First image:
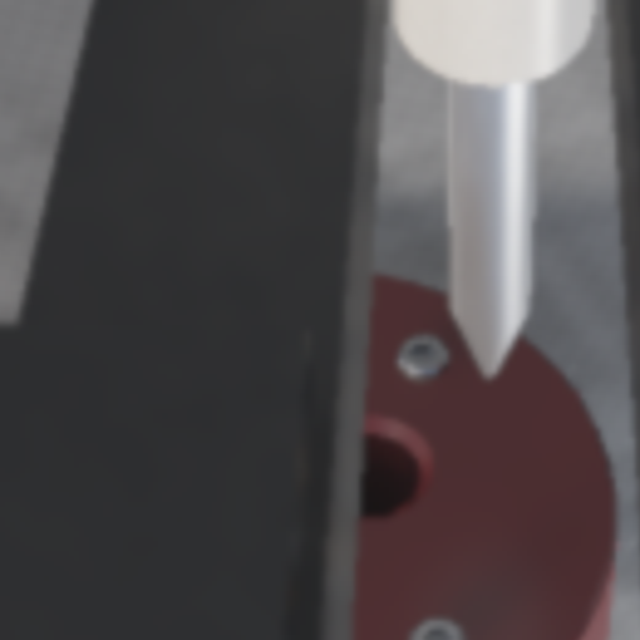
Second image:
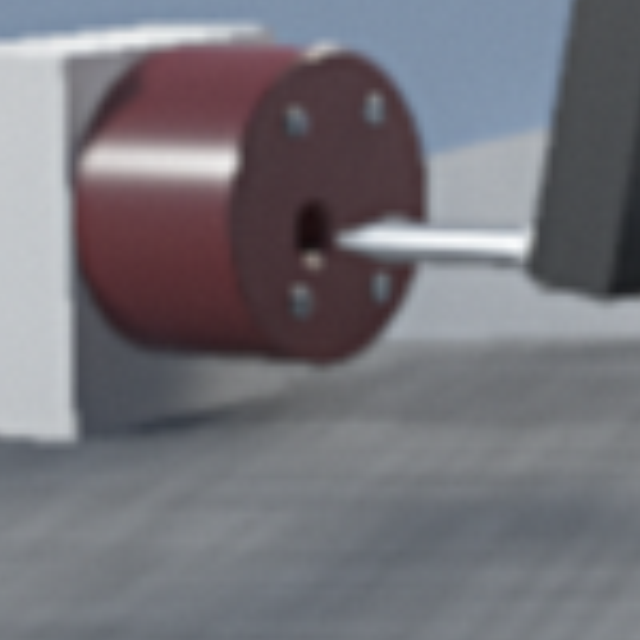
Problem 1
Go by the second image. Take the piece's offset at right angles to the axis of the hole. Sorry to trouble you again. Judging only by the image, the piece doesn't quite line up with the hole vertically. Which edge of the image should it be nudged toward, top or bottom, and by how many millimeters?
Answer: Top, 1.0 mm
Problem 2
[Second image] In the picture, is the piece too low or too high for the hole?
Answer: It's too low in the picture.
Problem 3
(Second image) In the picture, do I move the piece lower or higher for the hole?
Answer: Move it higher in the picture.
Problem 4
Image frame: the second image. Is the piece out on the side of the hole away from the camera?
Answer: No
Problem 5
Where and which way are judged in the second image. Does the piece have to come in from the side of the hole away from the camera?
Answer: No
